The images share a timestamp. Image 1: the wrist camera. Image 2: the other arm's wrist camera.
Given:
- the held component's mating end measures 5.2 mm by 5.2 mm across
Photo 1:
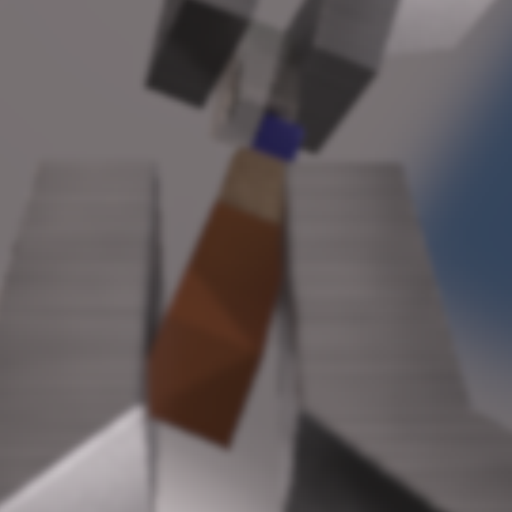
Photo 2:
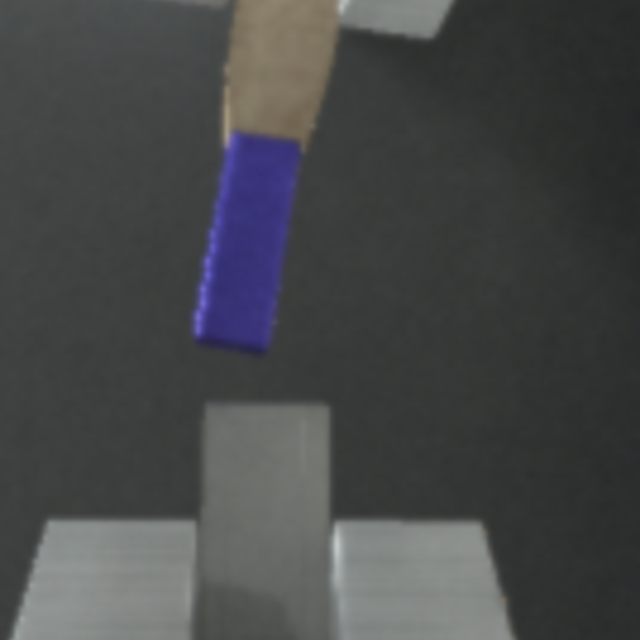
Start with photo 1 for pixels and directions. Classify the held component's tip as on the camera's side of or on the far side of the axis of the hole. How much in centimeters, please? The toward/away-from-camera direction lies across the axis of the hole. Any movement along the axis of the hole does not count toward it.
0.0 cm
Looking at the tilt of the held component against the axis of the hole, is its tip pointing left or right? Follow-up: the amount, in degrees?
Right, 6°
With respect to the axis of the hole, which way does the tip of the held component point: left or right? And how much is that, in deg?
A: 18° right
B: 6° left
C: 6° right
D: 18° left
C
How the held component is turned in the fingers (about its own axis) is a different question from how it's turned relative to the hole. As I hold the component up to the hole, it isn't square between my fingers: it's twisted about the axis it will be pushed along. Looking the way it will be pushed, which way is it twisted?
Clockwise
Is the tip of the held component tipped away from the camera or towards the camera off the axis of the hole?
Away
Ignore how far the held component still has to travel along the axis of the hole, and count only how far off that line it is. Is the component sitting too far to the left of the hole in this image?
No
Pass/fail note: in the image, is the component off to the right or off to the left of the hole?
Off to the right
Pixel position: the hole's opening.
(253, 124)
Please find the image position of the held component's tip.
(277, 139)
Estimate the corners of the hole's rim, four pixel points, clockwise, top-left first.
(240, 97), (282, 113), (265, 151), (223, 135)
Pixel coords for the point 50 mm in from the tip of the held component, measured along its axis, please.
(200, 373)
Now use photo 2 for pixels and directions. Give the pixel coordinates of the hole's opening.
(266, 413)
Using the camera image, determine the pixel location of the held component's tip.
(230, 346)
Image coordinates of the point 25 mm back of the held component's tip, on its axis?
(285, 21)
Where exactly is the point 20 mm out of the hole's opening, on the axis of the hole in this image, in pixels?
(269, 150)
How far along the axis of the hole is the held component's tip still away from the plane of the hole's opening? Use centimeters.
0.4 cm
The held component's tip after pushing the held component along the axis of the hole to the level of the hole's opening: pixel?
(229, 409)
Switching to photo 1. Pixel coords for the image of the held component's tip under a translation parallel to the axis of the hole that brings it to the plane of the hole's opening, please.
(277, 122)
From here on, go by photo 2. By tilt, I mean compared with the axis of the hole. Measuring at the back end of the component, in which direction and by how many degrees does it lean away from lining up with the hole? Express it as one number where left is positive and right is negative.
-8°
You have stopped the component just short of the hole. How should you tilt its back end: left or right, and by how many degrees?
Left, 8°
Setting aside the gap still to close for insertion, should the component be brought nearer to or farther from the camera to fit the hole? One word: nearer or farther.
farther
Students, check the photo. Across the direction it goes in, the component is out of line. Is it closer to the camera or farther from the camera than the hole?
Closer
